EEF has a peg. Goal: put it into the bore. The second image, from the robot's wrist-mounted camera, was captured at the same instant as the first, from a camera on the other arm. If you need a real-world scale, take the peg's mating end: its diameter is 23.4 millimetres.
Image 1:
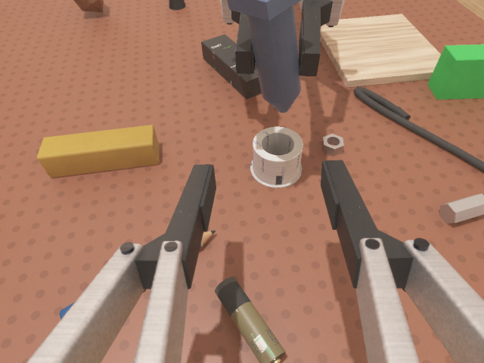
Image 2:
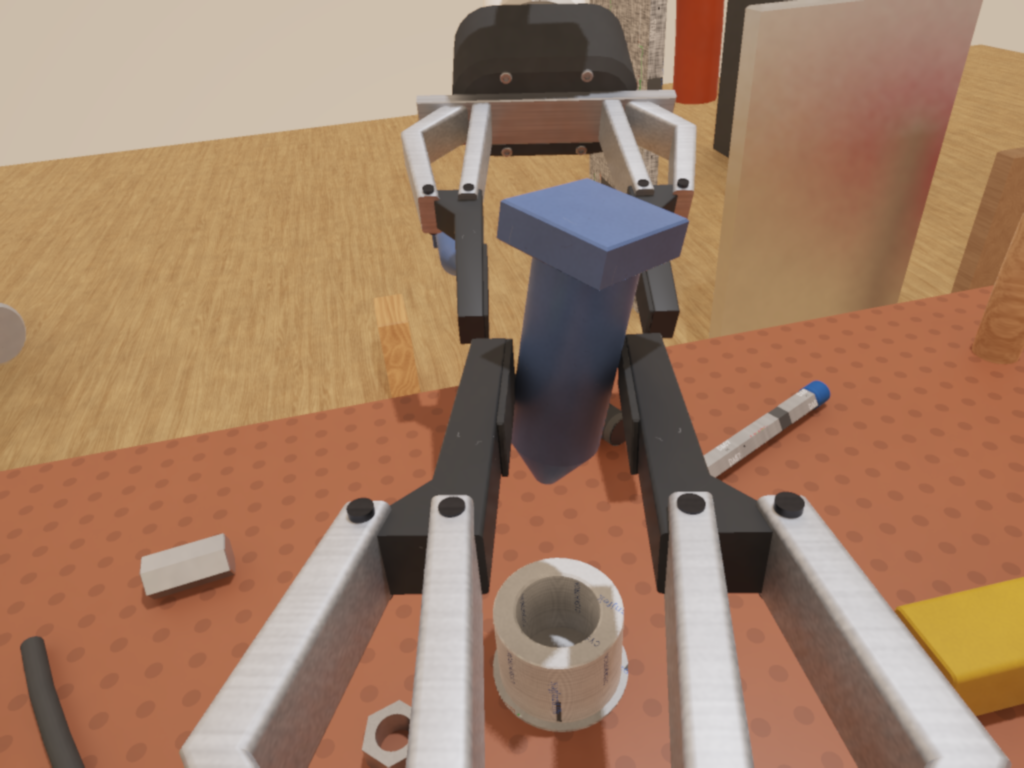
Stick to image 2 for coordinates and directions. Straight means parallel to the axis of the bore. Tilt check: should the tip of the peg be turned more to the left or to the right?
right

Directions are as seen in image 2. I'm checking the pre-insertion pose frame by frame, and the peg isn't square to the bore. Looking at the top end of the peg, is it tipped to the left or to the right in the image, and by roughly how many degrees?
To the right, about 10°

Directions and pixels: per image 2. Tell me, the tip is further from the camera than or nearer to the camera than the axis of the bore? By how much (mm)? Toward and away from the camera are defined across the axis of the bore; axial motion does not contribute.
further, 11.7 mm

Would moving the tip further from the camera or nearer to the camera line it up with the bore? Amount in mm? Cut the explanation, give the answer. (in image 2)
nearer, 11.7 mm
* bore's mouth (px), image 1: (277, 142)
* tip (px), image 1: (283, 109)
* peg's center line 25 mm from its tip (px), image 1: (278, 74)
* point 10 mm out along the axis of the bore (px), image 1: (278, 132)
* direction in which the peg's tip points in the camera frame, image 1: [0.20, 0.63, 0.75]
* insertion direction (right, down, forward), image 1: [0.03, 0.64, 0.77]
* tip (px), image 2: (546, 476)
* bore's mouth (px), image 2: (557, 608)
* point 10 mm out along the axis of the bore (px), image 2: (556, 585)
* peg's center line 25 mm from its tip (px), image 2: (560, 400)
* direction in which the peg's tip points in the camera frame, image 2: [-0.11, 0.82, 0.56]
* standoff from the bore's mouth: 39.9 mm
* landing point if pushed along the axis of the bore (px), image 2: (551, 575)
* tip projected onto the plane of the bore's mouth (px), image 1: (280, 154)

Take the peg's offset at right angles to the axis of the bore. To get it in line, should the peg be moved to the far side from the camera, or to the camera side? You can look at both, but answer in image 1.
To the far side from the camera, 11.6 mm.

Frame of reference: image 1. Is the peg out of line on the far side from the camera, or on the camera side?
On the camera side, 11.6 mm.

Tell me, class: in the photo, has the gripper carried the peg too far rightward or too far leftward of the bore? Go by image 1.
It has carried it too far rightward.

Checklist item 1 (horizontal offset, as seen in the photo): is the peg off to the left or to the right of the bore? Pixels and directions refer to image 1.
Right

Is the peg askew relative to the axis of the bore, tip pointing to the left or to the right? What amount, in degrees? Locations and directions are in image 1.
right, 10°

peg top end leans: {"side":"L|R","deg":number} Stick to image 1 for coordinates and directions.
{"side":"L","deg":10}
